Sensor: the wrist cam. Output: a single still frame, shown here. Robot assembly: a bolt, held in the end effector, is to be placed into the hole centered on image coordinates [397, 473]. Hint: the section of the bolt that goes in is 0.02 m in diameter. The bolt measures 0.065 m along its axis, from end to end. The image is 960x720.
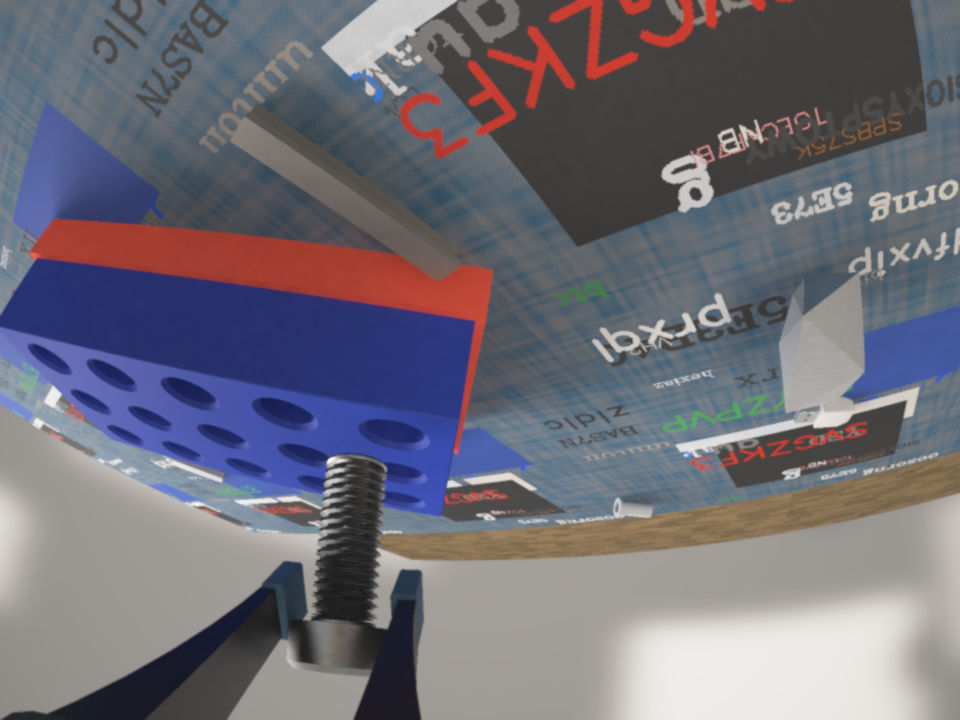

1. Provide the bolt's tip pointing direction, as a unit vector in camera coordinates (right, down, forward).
[0.00, -0.83, 0.56]
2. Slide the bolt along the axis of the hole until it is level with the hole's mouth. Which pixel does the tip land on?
(366, 426)
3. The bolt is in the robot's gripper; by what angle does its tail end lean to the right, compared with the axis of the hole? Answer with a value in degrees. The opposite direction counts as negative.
+6
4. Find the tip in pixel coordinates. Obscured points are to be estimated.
(357, 464)
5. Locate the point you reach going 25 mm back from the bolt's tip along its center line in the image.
(349, 539)
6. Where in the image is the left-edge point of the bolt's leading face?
(329, 460)
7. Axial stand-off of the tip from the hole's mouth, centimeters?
1.35 cm
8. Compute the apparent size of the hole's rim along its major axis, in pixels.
51
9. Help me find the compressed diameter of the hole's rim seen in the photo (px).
16
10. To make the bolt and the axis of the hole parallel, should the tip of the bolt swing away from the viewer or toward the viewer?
toward
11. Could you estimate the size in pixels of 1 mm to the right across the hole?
2.5
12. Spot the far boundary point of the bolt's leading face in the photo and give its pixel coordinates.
(356, 473)
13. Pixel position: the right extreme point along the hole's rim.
(422, 479)
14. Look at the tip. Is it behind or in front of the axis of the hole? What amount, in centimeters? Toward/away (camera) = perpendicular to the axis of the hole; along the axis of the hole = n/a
4.12 cm in front
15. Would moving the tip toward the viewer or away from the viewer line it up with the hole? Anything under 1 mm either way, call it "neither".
away
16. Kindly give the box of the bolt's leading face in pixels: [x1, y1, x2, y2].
[329, 452, 385, 474]
